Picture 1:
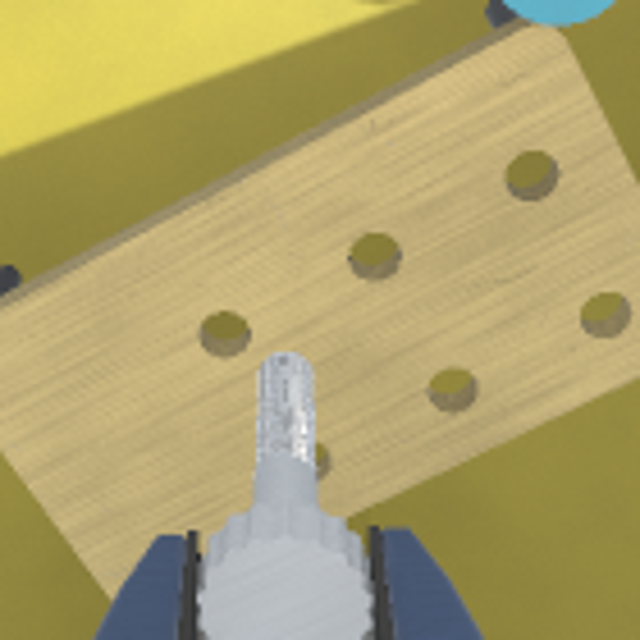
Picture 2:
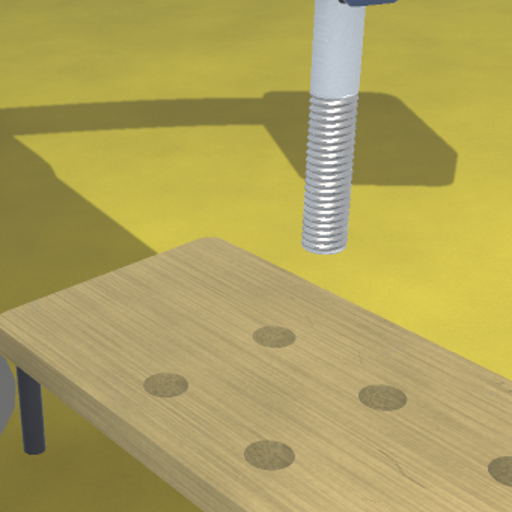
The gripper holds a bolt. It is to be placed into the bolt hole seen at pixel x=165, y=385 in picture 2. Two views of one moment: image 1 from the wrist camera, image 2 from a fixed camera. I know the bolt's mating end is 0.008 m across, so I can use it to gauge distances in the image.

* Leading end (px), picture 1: (286, 374)
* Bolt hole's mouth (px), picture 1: (307, 462)
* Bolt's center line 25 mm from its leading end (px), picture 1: (285, 467)
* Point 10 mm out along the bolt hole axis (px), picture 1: (308, 495)
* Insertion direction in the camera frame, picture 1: [-0.01, -0.38, 0.93]
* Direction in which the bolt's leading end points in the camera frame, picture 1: [0.01, -0.38, 0.92]
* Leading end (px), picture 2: (323, 245)
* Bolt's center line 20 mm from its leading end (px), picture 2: (331, 137)
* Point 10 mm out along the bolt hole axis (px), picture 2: (165, 338)
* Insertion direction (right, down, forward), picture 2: [0.07, 0.85, 0.52]
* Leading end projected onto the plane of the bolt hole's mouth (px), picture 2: (315, 359)
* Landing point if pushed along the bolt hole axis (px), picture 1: (283, 304)

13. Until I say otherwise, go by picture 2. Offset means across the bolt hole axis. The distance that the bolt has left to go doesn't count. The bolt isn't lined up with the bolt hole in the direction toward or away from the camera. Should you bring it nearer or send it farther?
Nearer

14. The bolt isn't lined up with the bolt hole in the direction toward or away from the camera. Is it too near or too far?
Too far

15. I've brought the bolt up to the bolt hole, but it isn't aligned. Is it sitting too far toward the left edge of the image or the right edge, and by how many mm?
The right edge, 27.1 mm

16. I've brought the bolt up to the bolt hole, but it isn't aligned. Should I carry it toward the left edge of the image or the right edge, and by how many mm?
The left edge, 27.1 mm

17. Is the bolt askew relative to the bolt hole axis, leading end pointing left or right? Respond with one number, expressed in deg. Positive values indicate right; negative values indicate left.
0.4
